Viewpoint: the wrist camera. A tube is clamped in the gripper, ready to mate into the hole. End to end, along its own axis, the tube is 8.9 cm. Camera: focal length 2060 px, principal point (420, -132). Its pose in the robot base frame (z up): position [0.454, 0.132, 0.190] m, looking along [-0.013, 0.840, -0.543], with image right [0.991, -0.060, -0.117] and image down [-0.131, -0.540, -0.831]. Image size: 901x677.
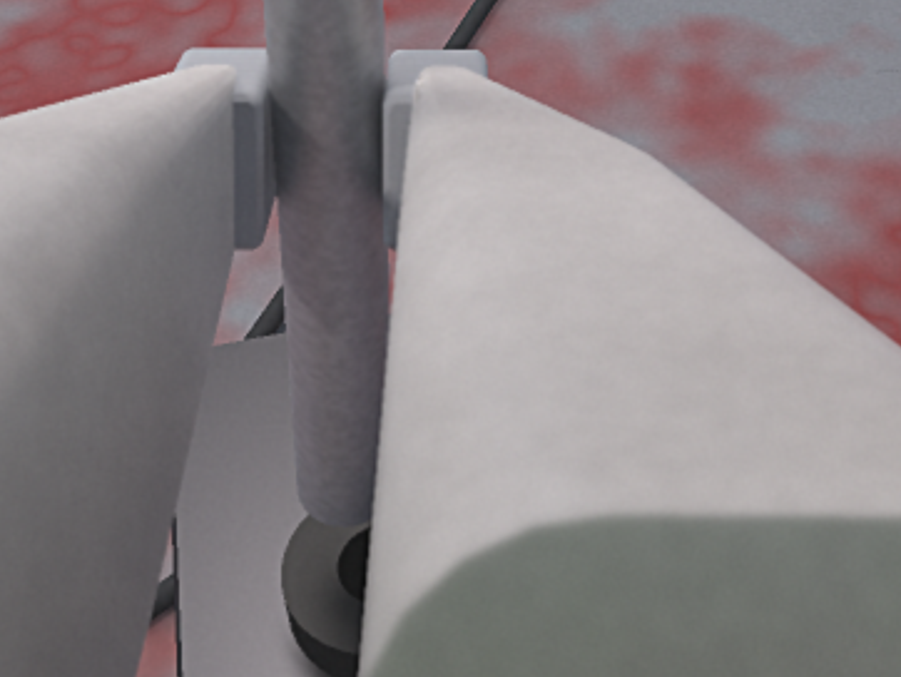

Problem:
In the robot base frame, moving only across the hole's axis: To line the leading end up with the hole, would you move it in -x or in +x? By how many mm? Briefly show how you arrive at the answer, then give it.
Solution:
Move right ≈ 2.1 mm, along [0.99, 0.12, 0.00]
Move away from the camera ≈ -2.5 mm, along [-0.12, 0.99, 0.00]
x: 2.1 × 0.99 + -2.5 × -0.12 = 2.4 mm
Answer: +x, 2.4 mm

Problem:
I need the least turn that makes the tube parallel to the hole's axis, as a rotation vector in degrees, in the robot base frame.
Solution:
[-6, -6, 0]

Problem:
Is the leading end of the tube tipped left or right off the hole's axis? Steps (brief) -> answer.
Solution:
Leading end at (345, 484)
50 mm back along its center line: (325, 56)
If it were straight, that would be at (248, 14)
The difference has a component of 66.7 px right
At about 14.33 px/mm, that's 66.7 / 14.33 = 4.7 mm
Its tail end leans asin(4.7 / 50) = 5° that way, so its leading end points left
Answer: left

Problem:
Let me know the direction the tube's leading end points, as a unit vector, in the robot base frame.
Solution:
[-0.11, 0.11, -0.99]

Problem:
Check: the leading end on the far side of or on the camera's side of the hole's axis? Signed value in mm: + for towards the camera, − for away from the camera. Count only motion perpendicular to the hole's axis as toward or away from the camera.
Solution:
-2.5

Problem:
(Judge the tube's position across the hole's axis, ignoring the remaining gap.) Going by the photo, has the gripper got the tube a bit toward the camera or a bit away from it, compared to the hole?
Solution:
A bit away from the camera, 2.5 mm.

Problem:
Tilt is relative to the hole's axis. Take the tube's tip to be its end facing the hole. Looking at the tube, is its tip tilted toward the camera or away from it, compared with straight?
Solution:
away

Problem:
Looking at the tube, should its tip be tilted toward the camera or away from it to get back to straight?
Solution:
toward

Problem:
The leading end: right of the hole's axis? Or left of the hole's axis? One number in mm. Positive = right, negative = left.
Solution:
-2.1

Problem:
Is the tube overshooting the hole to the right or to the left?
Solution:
left

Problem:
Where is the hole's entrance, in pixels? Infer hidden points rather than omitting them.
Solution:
(385, 562)

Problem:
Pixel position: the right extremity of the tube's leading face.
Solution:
(392, 476)

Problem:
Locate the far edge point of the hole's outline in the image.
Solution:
(377, 524)

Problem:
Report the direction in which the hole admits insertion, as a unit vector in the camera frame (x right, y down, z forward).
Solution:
[0.12, 0.83, 0.54]

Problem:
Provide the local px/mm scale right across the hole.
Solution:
11.8

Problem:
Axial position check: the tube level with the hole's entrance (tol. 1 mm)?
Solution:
no

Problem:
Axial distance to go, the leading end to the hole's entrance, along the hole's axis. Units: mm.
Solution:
7.8 mm

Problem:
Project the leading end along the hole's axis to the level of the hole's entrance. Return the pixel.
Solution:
(357, 545)

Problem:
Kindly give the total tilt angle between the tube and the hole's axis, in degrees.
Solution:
9 degrees
